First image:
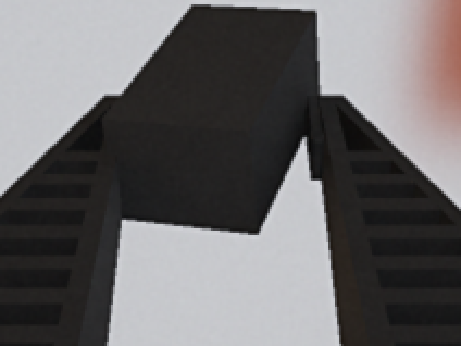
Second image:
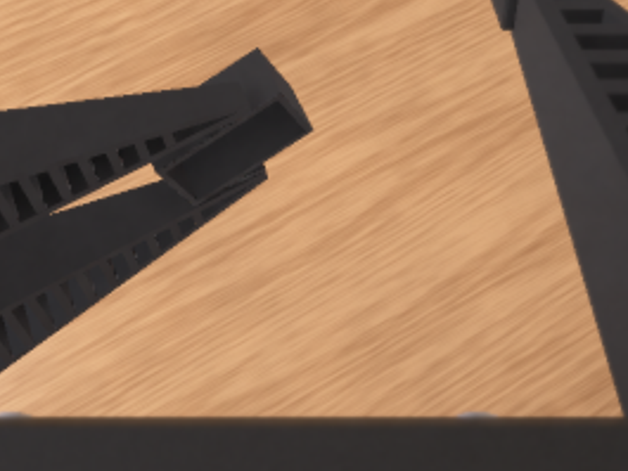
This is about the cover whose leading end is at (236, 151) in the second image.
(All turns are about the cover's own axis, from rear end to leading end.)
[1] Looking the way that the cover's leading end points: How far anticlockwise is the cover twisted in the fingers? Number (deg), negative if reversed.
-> -18

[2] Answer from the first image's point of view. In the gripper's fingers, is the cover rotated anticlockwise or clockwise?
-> clockwise

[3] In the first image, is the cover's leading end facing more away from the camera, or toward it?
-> away

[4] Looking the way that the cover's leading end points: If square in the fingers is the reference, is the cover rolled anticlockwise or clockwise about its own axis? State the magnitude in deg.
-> 18° clockwise

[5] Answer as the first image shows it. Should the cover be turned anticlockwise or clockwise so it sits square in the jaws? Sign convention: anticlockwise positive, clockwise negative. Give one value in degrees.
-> 18
